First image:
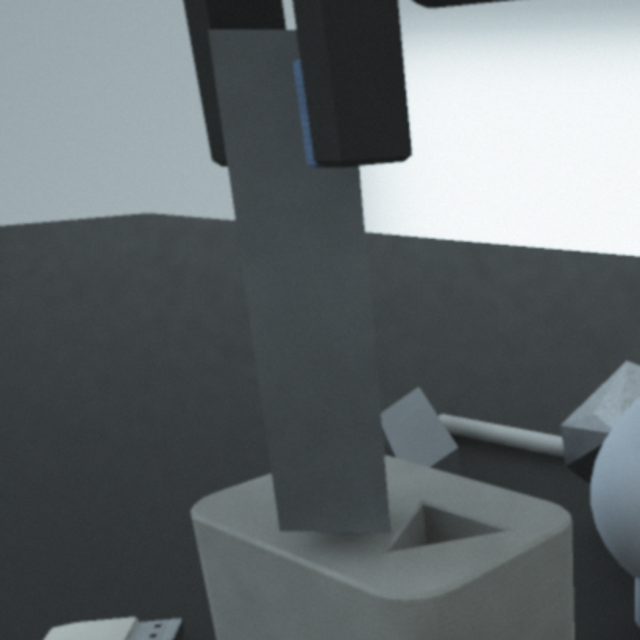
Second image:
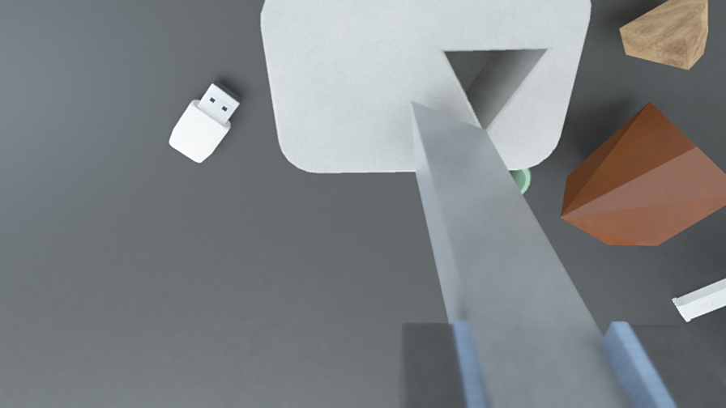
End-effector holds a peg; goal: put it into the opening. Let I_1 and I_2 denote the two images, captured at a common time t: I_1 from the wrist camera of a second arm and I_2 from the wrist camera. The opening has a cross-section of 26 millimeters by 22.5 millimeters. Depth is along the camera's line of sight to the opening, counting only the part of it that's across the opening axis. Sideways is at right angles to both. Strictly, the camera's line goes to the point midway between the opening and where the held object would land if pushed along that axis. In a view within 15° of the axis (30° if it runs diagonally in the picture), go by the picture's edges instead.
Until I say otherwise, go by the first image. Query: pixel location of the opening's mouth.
(439, 526)
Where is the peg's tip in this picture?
(343, 518)
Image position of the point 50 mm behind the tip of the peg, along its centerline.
(316, 271)
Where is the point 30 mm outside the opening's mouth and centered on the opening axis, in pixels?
(427, 387)
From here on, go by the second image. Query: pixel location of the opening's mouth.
(491, 80)
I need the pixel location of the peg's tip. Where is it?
(437, 136)
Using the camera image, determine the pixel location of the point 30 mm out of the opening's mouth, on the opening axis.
(524, 130)
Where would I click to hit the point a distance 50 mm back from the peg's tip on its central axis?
(481, 261)
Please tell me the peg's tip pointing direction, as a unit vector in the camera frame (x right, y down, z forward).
[-0.02, -0.57, 0.82]
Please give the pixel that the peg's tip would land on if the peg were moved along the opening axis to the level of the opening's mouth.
(435, 130)
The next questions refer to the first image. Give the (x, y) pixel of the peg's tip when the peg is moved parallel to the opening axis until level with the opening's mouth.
(345, 533)
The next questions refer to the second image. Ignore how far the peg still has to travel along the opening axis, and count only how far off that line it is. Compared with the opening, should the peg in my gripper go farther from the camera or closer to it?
It should go closer to the camera.
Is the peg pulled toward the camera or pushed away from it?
pushed
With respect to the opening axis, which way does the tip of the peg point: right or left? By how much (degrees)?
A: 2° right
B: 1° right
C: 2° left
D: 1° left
C
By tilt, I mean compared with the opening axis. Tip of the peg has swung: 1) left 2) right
1
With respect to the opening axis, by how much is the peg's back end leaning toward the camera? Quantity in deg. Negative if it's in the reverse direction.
-1
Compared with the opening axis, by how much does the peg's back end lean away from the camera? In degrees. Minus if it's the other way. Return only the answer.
1
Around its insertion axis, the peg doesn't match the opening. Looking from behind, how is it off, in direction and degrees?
Clockwise by 24°
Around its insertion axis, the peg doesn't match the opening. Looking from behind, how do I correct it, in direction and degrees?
Counter-clockwise by 24°
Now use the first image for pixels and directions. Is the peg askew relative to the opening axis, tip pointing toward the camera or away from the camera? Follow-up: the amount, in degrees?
away, 2°
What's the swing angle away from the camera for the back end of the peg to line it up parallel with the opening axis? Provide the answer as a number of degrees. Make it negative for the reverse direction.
2
